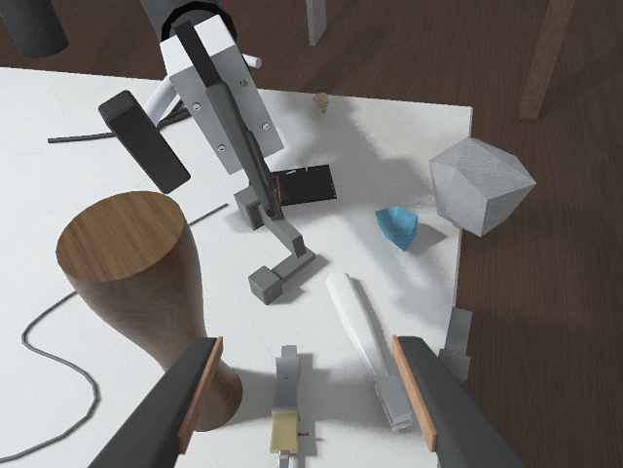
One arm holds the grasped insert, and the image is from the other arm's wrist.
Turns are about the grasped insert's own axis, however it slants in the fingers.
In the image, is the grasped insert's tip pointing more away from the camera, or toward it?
Toward
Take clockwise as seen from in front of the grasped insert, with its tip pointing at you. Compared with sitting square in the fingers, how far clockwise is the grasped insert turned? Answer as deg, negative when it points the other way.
10
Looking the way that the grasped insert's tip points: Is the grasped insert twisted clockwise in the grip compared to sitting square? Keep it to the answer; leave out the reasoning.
No
